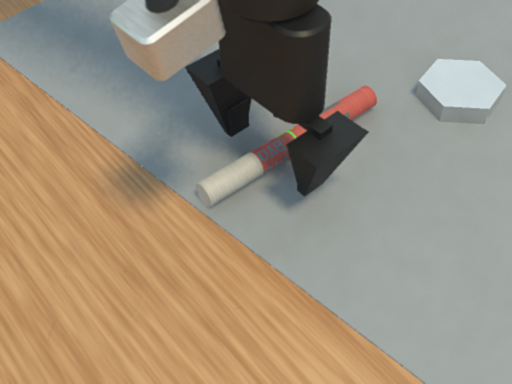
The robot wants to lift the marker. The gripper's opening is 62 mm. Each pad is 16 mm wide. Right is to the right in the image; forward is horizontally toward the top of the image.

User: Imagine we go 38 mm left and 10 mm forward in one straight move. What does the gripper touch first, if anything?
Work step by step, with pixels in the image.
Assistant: Path of the gripper's tip: (271, 156) to (213, 147)
Height above the table: 7 mm to 7 mm
After 31 mm, a finger hits the marker at (267, 168).
Answer: The marker
